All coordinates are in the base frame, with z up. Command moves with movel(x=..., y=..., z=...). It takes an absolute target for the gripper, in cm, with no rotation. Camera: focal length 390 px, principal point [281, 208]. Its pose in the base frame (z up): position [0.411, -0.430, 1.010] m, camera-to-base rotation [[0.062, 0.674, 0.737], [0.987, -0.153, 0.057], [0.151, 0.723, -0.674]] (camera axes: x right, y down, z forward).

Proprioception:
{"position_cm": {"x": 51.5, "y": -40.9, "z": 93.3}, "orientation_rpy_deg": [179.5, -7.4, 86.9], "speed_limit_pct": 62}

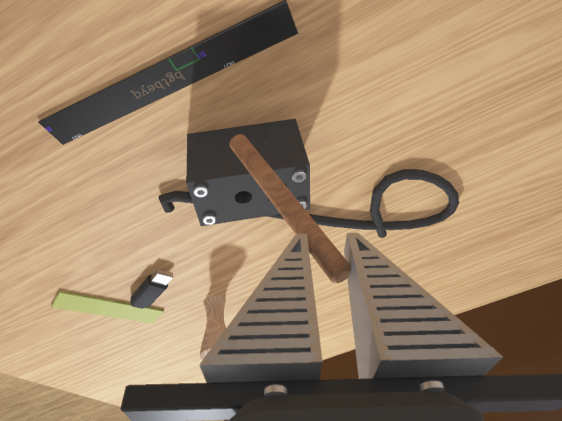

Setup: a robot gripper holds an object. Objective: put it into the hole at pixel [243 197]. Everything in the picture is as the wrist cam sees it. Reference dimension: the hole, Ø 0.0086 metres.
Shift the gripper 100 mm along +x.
movel(x=61.5, y=-40.9, z=93.3)
